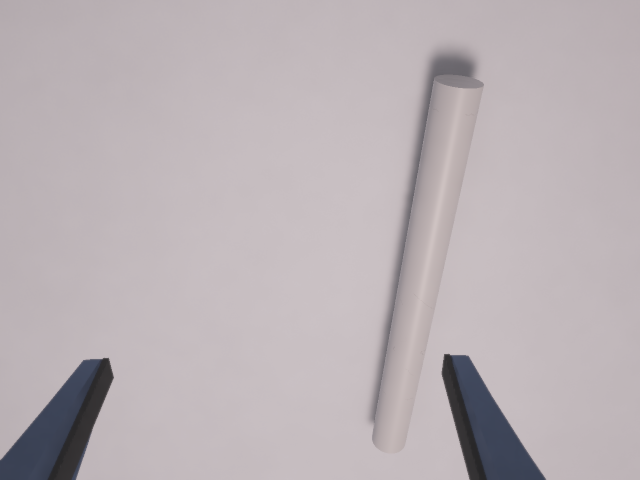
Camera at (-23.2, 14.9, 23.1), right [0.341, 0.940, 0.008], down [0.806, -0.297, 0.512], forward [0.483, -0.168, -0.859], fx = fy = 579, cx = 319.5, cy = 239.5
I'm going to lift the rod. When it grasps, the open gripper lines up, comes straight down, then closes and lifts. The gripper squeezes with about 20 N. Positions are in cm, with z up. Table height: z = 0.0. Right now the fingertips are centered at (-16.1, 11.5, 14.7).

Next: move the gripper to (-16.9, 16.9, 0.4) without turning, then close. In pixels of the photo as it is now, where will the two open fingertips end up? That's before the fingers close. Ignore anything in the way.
(337, 53) and (504, 52)

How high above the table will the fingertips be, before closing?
0.4 cm

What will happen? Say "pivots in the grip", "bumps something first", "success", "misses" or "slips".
misses
